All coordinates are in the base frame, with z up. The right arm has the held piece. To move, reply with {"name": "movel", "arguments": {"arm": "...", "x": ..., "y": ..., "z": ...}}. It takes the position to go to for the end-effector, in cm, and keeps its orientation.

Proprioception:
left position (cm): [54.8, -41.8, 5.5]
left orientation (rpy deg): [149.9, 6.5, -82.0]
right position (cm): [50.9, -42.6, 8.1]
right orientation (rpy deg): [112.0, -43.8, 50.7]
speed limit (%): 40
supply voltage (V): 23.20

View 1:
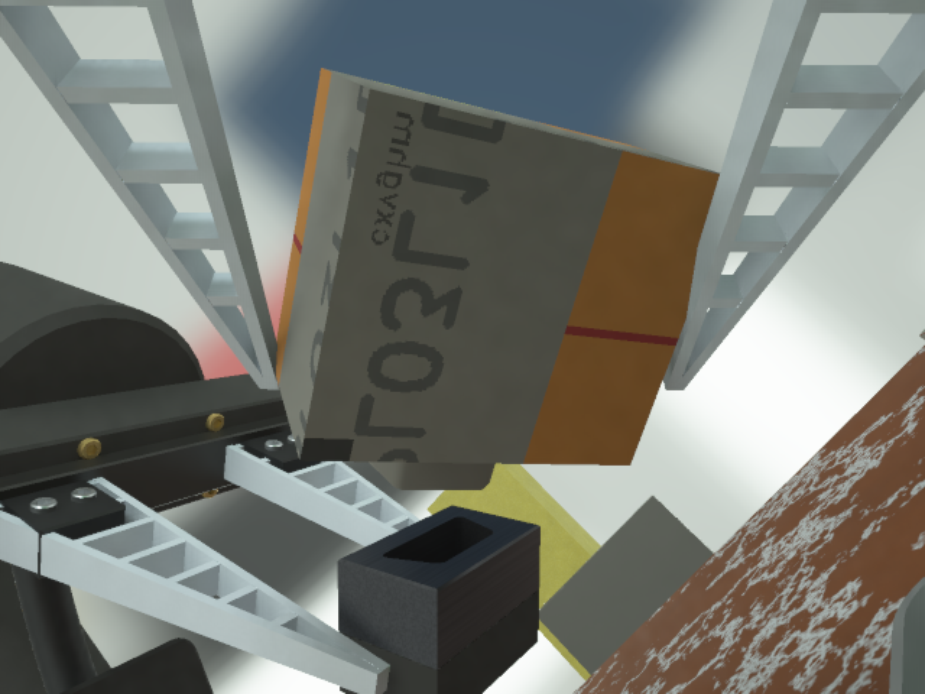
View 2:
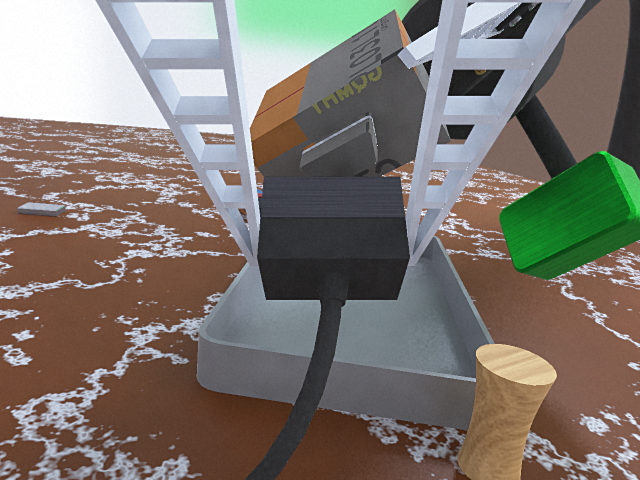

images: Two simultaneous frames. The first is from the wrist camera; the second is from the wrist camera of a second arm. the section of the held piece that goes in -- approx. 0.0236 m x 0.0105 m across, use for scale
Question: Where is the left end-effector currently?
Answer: [54.8, -41.8, 5.5]
